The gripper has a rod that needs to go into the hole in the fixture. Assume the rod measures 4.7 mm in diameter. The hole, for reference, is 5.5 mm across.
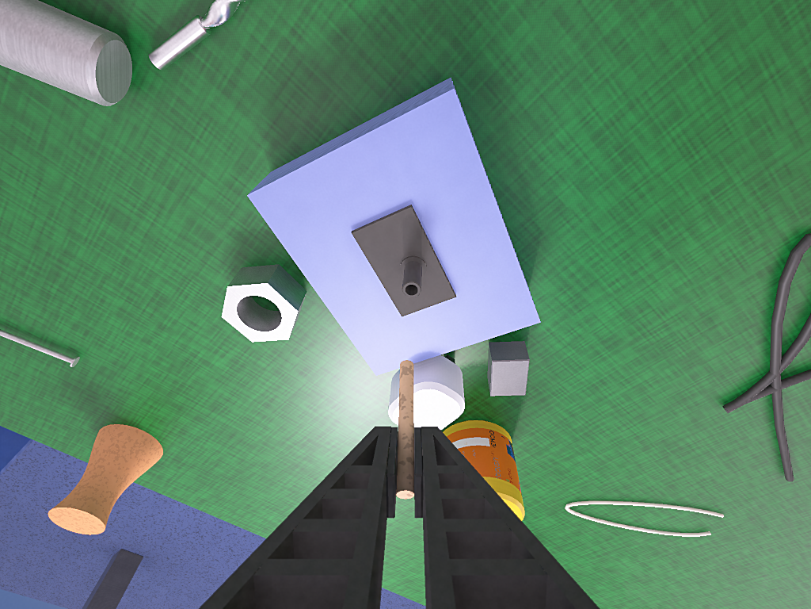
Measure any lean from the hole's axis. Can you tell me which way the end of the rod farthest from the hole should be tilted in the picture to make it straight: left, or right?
Left

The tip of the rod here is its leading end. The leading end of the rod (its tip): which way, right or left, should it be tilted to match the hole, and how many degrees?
Right, 3°

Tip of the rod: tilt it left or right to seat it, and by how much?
Right by 3°

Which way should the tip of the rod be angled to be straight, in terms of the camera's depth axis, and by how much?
Away from the camera, 5°

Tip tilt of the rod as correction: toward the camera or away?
As correction, the tip should be tilted 5° away from the camera.

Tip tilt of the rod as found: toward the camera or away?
As found, the tip is tilted 5° toward the camera.

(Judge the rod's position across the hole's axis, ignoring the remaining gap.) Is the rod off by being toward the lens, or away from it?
Away from the lens, 2.4 mm.
